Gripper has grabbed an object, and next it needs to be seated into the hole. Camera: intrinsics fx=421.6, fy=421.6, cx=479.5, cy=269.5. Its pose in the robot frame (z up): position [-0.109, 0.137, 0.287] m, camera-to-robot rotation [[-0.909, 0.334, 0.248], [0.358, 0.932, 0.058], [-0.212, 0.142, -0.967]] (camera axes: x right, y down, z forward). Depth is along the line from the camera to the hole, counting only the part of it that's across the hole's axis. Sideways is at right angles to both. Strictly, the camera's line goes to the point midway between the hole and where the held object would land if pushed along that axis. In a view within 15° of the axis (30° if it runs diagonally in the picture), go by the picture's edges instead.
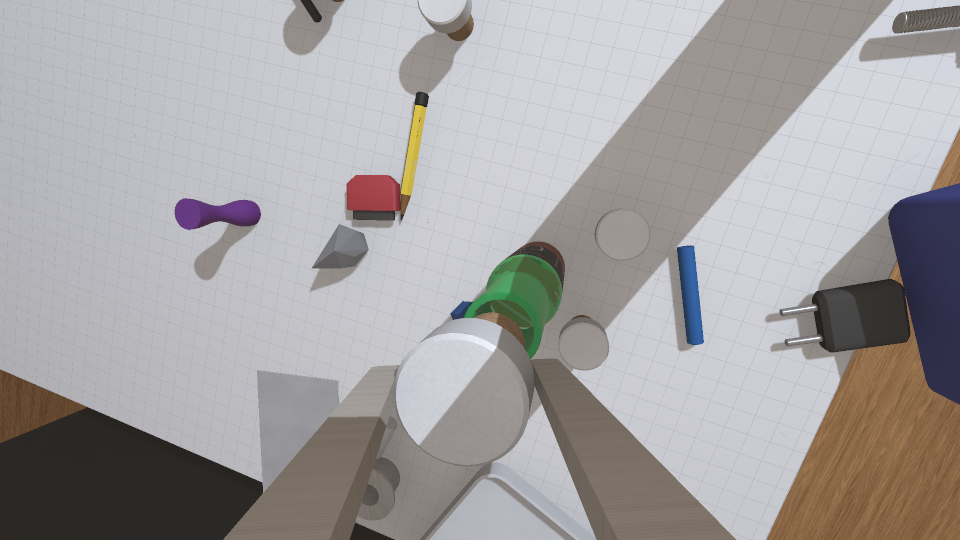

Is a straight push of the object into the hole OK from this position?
Yes. It's lined up and straight, so guide it straight in.
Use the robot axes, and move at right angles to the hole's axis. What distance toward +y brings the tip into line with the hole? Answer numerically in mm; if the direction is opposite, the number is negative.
0.2
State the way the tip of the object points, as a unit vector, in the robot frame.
[0.00, 0.00, -1.00]
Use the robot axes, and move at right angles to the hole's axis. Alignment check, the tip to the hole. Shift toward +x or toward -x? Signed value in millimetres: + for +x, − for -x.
-0.1
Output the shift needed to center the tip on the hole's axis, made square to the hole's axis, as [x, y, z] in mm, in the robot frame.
[-0.1, 0.2, 0.0]
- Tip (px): (492, 344)
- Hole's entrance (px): (501, 331)
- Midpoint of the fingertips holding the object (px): (465, 368)
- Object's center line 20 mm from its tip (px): (478, 368)
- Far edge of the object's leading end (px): (477, 370)
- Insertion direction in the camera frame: [0.21, -0.14, 0.97]
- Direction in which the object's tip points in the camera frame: [0.21, -0.14, 0.97]
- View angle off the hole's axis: 19.0 deg
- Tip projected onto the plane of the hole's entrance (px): (500, 330)
